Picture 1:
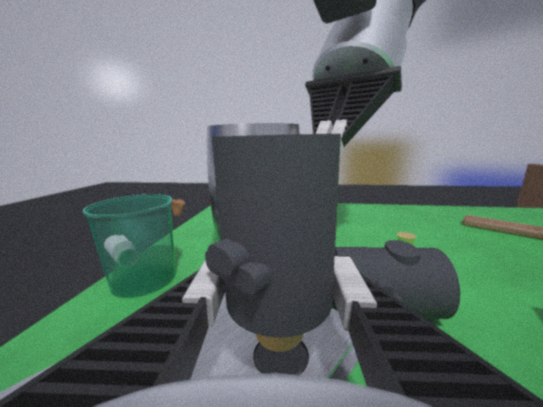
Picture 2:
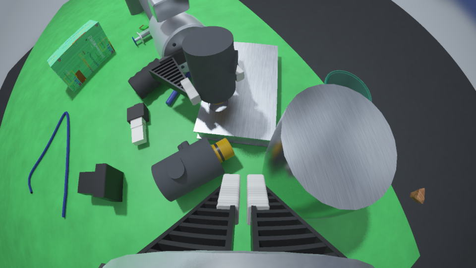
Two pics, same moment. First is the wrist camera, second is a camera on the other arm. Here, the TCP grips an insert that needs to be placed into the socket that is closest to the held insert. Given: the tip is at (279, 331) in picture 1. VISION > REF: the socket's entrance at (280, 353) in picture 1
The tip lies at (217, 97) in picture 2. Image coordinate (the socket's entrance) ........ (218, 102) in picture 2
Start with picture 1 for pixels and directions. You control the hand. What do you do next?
It's lined up and straight, so guide it straight in.
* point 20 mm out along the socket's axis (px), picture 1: (280, 319)
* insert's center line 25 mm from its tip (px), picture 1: (278, 285)
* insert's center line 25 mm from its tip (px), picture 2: (215, 84)
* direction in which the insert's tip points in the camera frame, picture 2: [0.02, 0.43, 0.90]
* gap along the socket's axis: 12.4 mm
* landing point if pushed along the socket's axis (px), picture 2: (218, 103)
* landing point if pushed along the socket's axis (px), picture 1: (279, 352)
